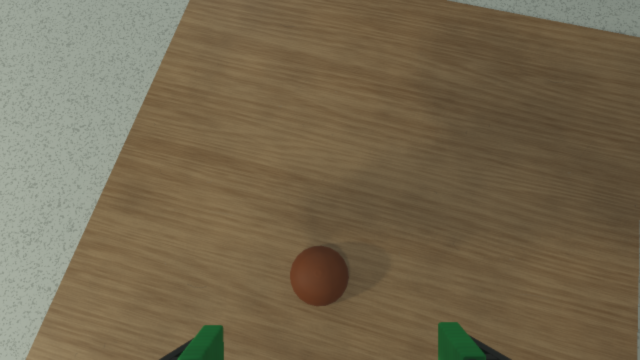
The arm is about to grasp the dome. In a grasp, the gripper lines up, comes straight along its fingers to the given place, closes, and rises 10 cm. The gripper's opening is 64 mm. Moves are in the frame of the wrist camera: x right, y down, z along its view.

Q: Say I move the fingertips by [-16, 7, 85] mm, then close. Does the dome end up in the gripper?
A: No.
